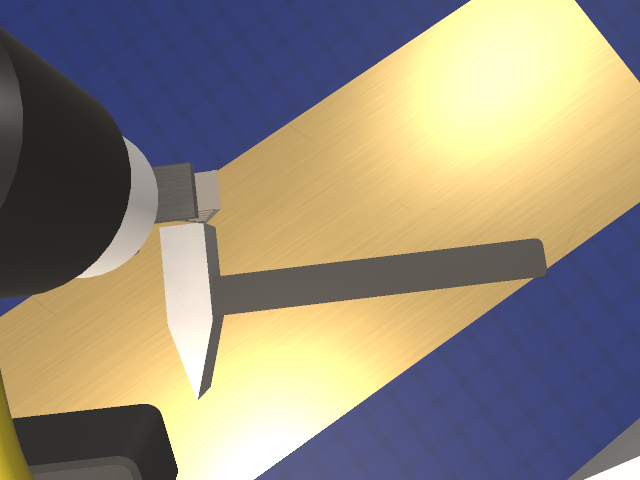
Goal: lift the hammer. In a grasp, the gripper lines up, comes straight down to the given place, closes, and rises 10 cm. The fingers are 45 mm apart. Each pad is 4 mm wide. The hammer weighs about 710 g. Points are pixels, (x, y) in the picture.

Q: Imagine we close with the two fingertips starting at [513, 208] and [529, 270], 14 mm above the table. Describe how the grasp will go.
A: A finger hits the hammer on the way in.
